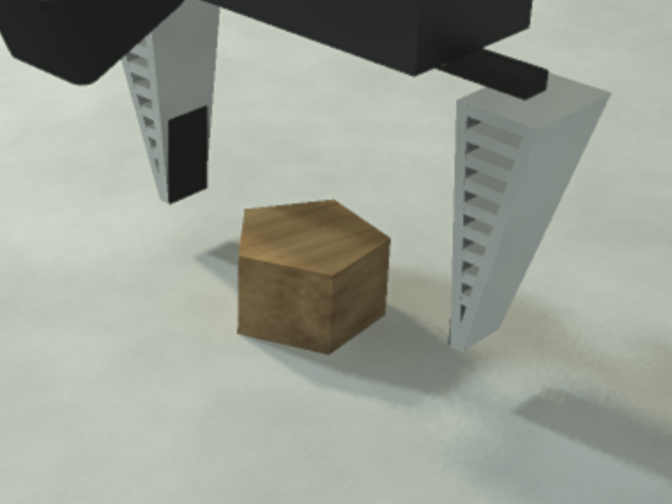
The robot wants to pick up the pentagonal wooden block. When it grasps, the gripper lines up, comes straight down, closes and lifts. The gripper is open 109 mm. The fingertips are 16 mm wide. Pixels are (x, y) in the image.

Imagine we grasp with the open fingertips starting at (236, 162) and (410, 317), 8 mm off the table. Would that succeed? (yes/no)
no
